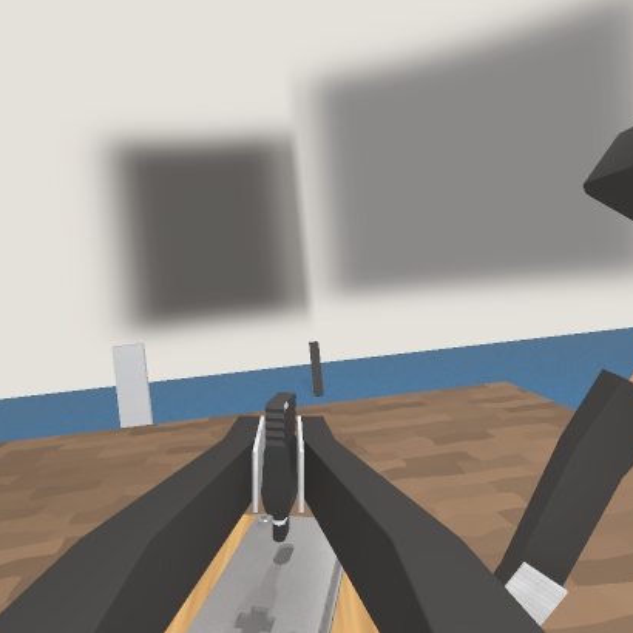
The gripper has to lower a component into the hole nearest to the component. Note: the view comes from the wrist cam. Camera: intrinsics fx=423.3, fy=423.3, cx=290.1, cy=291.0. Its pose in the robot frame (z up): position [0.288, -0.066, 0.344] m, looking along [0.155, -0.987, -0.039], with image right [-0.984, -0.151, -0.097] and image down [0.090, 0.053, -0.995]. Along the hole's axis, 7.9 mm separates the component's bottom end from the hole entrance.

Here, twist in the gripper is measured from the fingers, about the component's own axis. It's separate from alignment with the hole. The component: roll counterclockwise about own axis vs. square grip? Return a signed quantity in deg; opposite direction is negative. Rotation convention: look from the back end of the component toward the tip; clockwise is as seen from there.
-14

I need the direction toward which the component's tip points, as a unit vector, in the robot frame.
[0.09, 0.05, -0.99]

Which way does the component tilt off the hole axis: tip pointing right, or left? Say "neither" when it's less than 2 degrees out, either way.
left

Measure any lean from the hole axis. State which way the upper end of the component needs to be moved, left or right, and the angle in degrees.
Left, 6 degrees

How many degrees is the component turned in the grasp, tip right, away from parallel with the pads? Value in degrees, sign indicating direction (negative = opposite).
0

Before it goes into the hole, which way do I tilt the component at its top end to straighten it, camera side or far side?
Camera side

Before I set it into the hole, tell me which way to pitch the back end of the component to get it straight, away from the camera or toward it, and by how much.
Toward the camera by 2°

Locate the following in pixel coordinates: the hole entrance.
(283, 553)

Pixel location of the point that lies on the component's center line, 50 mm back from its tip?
(281, 401)

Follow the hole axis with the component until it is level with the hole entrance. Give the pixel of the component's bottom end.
(283, 554)
